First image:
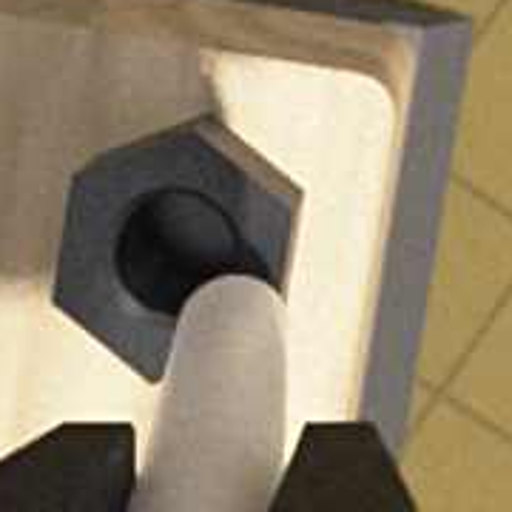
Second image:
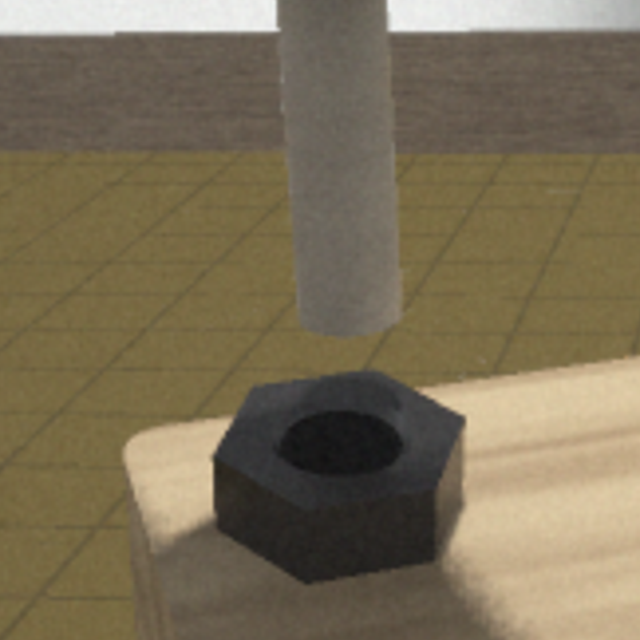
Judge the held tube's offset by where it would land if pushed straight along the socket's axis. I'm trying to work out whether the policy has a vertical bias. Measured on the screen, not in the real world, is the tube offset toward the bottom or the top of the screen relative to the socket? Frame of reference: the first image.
Bottom

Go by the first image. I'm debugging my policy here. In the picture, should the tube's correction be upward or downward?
Upward

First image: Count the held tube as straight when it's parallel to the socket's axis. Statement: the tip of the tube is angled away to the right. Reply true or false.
false

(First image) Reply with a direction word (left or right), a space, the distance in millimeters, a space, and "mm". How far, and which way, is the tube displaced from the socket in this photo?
right 7 mm

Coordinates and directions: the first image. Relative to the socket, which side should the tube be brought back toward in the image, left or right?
Left
